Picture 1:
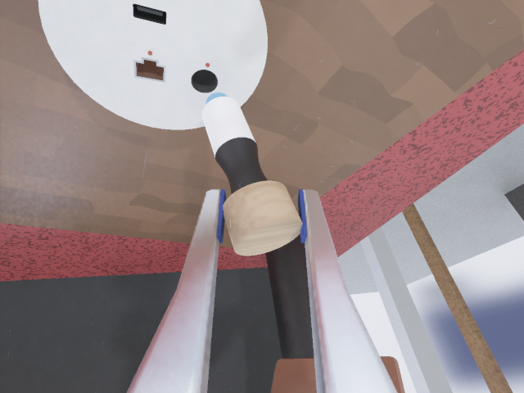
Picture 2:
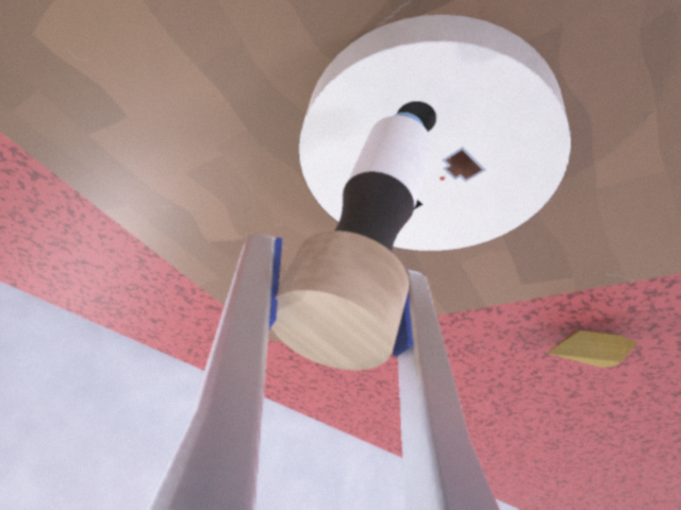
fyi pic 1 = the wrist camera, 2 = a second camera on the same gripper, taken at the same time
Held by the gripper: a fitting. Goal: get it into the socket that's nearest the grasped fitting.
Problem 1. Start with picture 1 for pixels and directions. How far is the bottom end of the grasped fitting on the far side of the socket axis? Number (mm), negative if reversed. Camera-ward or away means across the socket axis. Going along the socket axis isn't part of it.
2.8
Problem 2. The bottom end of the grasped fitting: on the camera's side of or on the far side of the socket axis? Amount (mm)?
far side, 2.8 mm
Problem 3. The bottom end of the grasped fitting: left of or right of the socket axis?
right
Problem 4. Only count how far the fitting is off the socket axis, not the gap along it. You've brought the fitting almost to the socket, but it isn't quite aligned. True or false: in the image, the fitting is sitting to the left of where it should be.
False
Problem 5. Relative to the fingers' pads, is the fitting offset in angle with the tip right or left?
left
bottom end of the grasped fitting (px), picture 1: (217, 102)
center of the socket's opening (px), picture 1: (204, 81)
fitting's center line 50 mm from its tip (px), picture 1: (246, 179)
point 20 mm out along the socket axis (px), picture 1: (206, 107)
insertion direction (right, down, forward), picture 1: [-0.16, -0.84, 0.53]
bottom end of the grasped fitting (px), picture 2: (404, 129)
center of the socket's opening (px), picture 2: (415, 118)
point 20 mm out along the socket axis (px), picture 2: (413, 158)
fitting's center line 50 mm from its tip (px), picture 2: (363, 239)
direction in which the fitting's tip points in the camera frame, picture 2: [0.29, -0.72, 0.64]
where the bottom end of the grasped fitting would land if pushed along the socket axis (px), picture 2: (407, 104)
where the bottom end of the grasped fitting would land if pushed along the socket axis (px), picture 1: (215, 86)
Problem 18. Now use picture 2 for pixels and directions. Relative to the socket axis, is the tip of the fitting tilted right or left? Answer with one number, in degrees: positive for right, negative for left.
8
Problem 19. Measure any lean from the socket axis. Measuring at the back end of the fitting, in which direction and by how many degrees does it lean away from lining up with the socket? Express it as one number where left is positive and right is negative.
+8°
